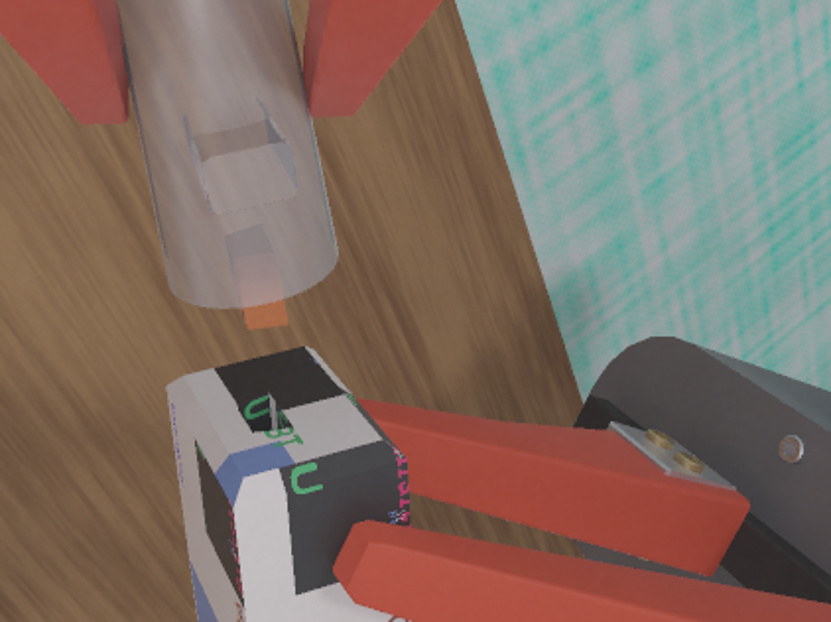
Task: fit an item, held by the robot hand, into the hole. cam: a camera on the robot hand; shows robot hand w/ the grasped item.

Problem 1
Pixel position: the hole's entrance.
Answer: (262, 414)

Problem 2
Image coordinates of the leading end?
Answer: (262, 313)

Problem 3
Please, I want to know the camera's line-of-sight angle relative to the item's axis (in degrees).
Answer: 62.5

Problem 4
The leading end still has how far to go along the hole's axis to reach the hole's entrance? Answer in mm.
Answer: 15.7 mm

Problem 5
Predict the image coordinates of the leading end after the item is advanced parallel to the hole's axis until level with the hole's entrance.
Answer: (273, 432)

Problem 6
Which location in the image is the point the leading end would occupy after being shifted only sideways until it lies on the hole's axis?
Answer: (250, 297)

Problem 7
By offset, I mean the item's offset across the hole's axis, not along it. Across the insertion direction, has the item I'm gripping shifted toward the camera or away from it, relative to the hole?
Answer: It has shifted toward the camera.

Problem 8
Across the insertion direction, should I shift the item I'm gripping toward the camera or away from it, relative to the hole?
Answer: I should shift it away from the camera.

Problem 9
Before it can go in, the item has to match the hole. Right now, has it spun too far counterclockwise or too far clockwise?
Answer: clockwise

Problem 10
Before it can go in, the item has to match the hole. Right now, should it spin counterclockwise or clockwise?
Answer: counterclockwise

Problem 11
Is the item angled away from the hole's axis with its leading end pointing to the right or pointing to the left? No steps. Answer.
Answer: right

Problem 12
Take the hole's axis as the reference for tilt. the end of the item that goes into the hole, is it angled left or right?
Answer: right

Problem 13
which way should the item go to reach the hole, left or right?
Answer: left

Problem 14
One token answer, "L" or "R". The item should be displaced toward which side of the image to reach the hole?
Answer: L

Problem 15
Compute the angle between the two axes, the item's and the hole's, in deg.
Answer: 5.2
